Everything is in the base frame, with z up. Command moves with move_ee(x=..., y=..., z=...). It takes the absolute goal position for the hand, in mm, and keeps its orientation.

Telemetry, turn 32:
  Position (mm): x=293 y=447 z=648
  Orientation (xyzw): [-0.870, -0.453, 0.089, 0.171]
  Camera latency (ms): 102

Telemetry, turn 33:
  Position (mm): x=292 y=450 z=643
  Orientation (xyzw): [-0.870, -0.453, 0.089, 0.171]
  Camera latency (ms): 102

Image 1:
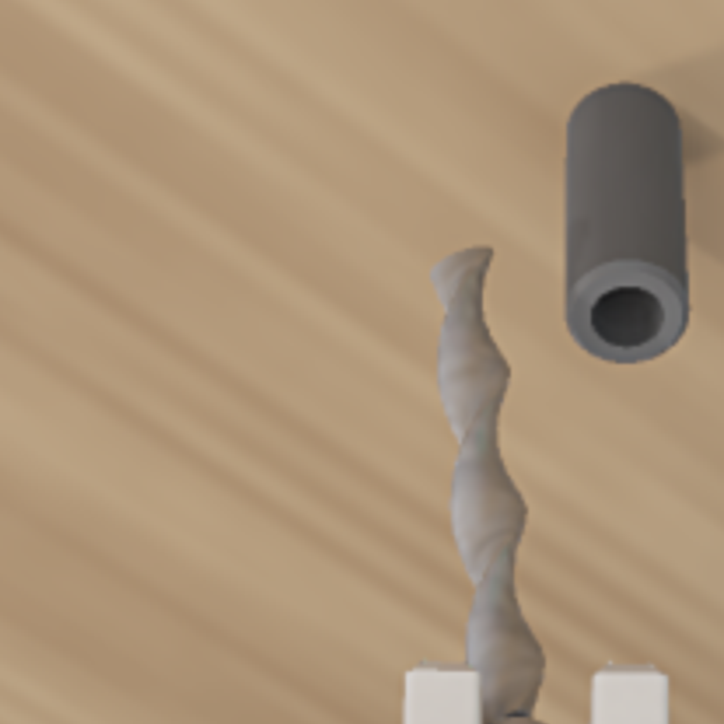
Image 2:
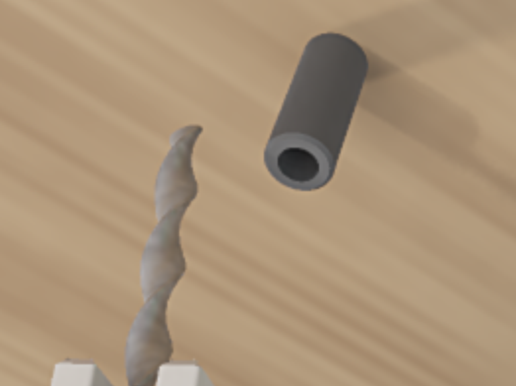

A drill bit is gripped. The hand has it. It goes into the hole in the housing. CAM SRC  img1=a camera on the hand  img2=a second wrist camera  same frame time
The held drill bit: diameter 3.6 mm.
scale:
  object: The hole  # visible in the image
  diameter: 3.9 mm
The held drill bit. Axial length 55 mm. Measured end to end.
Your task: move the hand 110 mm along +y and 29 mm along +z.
move_ee(x=292, y=560, z=672)
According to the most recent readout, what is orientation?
[-0.870, -0.453, 0.089, 0.171]
